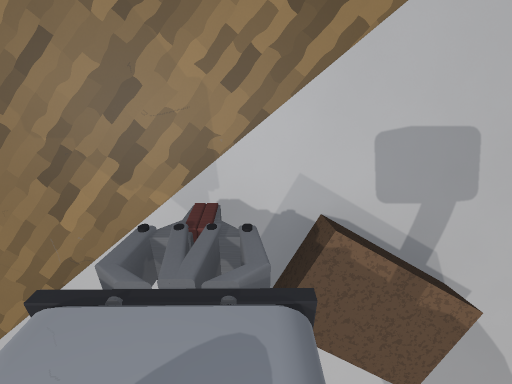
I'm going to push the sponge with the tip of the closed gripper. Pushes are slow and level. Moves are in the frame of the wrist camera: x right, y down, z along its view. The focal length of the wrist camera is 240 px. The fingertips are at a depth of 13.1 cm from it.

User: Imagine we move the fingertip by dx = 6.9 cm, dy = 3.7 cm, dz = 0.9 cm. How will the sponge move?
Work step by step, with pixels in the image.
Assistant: The push goes from (208, 222) to (329, 284).
In the image, it goes mostly right.
The center of mass is at (366, 302).
The push's line passes through the center of mass.
Pushing right, through the center of mass, slides it with almost no turn.
Answer: It slides along with almost no turn.

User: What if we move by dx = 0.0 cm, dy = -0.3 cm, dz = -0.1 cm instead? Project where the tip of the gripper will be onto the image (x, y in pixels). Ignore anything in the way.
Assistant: (208, 216)
